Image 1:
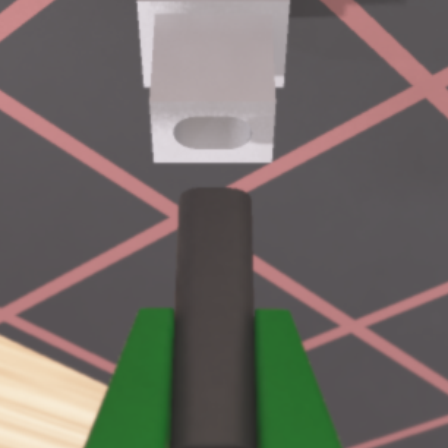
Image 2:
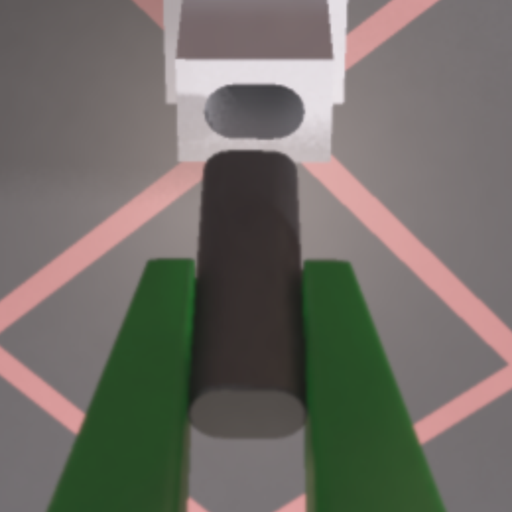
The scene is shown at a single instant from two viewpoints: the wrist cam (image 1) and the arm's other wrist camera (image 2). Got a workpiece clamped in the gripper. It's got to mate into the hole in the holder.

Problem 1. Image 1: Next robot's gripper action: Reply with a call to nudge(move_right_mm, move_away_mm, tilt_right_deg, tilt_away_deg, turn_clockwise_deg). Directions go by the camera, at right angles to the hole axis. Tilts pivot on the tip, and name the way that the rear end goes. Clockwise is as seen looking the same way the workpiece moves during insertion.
nudge(-0.3, 0.2, 0, 0, 0)
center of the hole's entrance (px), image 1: x=212, y=133
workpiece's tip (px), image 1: x=215, y=199
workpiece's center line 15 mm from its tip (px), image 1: x=214, y=318
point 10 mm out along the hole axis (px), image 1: x=212, y=202
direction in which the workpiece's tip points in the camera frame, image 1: [0.01, -0.79, 0.61]
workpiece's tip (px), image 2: x=250, y=172
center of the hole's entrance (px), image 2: x=254, y=111
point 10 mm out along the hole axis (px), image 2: x=254, y=171
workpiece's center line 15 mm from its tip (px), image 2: x=248, y=280
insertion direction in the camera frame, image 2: [0.01, -0.50, 0.87]
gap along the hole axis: 10 mm
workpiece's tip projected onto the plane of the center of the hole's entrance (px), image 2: x=250, y=113
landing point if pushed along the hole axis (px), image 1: x=215, y=132

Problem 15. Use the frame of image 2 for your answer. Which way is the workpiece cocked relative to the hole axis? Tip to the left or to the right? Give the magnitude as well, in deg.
0°

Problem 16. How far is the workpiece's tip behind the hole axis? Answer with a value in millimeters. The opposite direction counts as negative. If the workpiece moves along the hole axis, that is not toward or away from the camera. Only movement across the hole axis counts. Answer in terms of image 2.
0
